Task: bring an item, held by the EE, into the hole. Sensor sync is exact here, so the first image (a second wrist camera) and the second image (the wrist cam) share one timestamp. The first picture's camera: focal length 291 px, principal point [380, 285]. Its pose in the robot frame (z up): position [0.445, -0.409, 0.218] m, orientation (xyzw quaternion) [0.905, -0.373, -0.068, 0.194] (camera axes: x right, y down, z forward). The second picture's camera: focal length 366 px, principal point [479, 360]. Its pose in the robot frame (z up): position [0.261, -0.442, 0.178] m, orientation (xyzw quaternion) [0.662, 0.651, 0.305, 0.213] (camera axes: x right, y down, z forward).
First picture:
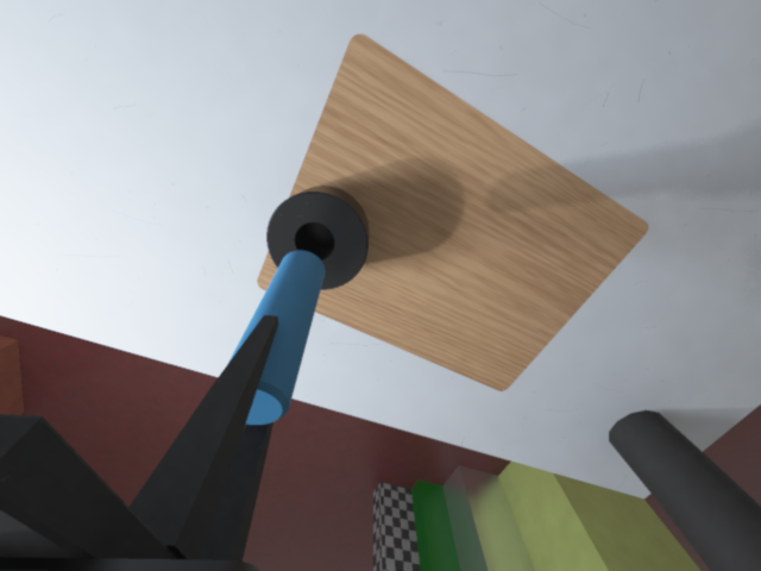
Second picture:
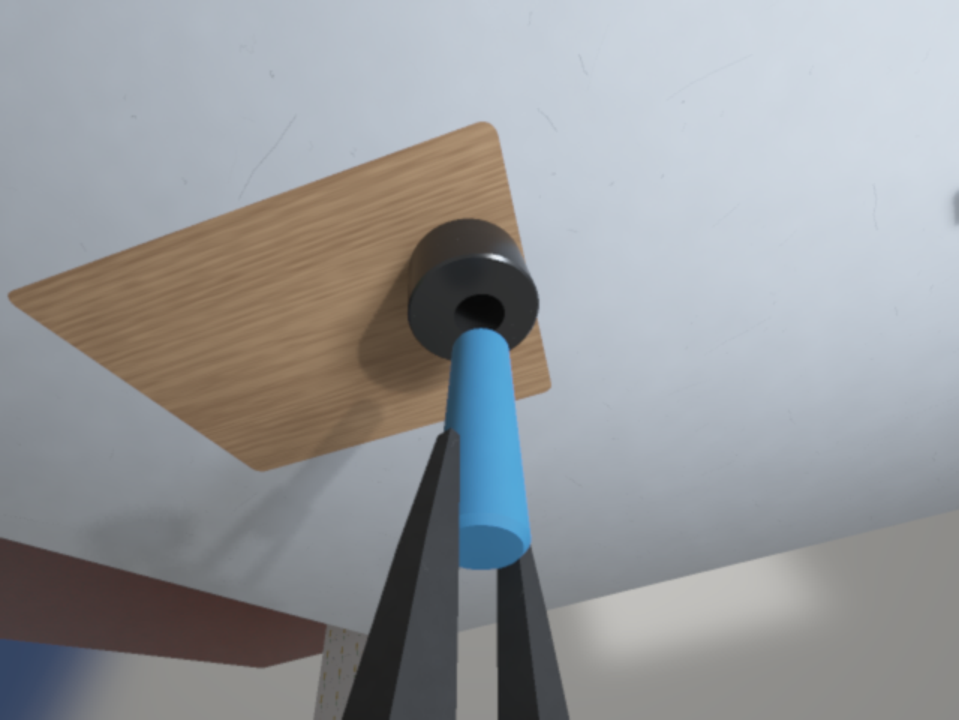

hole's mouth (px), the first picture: [314, 242]
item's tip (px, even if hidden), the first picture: [303, 267]
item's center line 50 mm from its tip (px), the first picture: [281, 324]
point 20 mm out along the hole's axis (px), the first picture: [308, 250]
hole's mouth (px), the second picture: [479, 315]
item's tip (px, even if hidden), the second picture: [480, 351]
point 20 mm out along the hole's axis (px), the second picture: [484, 339]
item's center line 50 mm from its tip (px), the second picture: [480, 430]
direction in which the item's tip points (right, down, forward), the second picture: [0.00, -0.57, 0.82]
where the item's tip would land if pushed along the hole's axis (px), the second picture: [472, 308]
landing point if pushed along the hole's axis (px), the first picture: [314, 251]
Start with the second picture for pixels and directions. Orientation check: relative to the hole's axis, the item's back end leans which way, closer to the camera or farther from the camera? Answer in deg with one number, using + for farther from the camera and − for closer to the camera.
-9
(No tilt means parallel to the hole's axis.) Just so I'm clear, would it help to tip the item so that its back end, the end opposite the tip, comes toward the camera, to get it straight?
No
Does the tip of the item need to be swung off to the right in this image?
No.
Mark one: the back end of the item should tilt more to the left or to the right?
right
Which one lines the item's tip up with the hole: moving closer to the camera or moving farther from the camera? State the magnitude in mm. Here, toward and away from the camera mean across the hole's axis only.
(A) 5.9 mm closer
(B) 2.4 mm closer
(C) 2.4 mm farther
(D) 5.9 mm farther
D
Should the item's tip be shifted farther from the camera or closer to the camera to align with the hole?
farther
